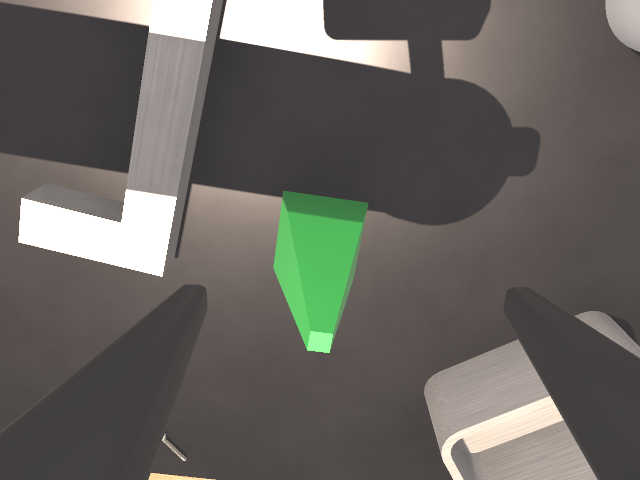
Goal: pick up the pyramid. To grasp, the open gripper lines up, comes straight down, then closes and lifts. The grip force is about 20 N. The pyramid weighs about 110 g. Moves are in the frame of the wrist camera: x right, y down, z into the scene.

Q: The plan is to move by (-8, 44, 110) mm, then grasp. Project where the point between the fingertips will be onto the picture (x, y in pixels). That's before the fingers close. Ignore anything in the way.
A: (322, 368)

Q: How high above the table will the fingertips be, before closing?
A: 97 mm

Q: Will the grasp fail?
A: Yes.

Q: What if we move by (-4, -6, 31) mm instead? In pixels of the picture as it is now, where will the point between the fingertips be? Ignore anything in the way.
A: (335, 270)

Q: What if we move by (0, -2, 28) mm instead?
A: (349, 282)

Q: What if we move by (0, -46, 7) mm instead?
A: (354, 124)

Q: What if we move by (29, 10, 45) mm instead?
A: (433, 315)

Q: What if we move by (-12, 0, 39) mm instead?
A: (311, 286)

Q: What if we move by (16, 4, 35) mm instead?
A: (398, 299)

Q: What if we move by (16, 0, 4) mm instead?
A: (417, 298)

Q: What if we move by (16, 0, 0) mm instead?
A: (419, 300)
